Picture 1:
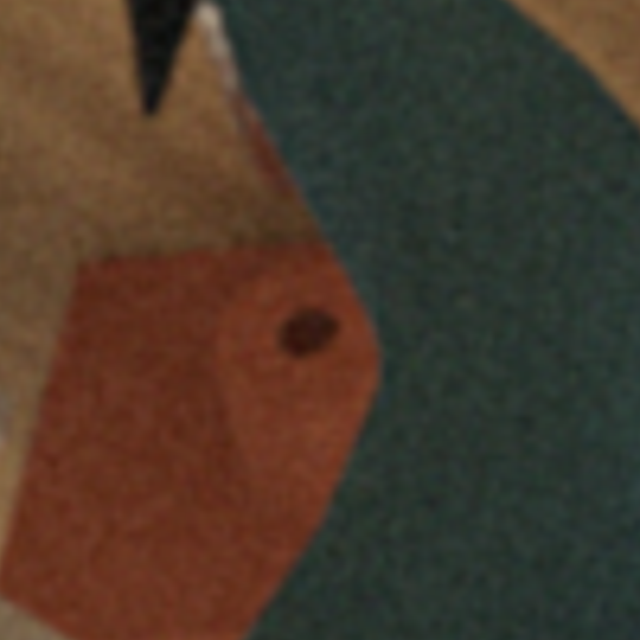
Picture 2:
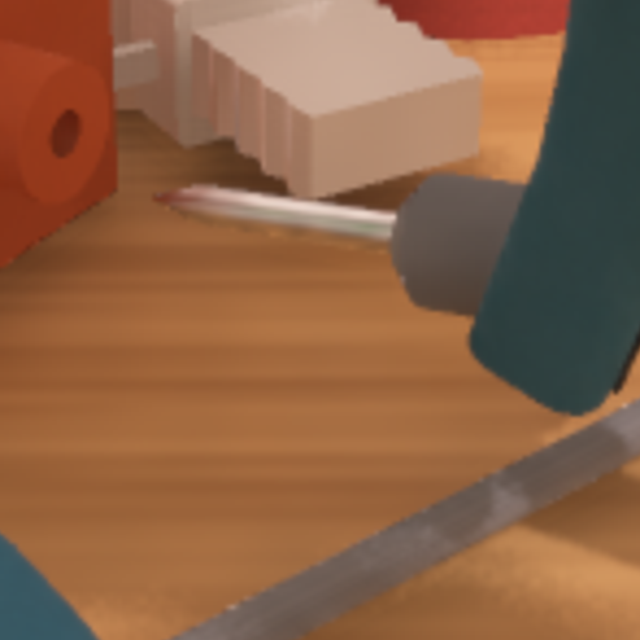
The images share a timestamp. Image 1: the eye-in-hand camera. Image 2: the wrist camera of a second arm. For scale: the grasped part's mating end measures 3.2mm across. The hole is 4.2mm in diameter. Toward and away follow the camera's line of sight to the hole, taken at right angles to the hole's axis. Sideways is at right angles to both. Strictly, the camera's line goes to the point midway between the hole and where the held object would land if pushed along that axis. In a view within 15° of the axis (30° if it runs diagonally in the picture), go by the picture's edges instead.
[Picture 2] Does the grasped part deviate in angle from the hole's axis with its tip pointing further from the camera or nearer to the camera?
further
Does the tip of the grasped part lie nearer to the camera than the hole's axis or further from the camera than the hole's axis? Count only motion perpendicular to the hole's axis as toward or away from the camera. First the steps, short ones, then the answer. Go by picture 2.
Picture 2: tip at (154, 197), hole at (65, 133)
Picture 1: tip at (287, 197), hole at (306, 331)
Let g be the gap along the axis, d the offset away from picture 2's camera, and s the offset downward in picture 2
s ≈ 2.9 mm
In picture 2 it looks 8.5 mm out along the axis: 0.82 g + 0.57 d - 0.01 s = 8.5
In picture 1 it looks 1.1 mm across the axis (right is positive): -0.62 d + 0.79 s = 1.1
Solving: g = 9.1 mm, d = 1.9 mm
So: further
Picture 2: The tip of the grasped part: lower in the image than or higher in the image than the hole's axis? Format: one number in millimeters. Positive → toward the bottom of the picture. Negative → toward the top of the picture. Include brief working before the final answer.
Tip at (154, 197), hole at (65, 133)
Gap along the axis ≈ 9.0 mm
Pushed straight in, it lands at (68, 170)
Its miss has a component of 34.4 px toward the bottom of the picture
Scale that way ≈ 11.82 px/mm
Offset = 34.4 / 11.82 = 2.9 mm
So: 2.9
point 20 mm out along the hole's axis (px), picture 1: (248, 117)
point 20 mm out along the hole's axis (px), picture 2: (264, 193)
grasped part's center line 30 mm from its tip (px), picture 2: (477, 247)
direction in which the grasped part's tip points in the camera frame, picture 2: [-0.80, -0.10, 0.60]
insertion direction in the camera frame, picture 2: [-0.81, -0.23, 0.54]
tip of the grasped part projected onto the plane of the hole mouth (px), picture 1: (311, 289)
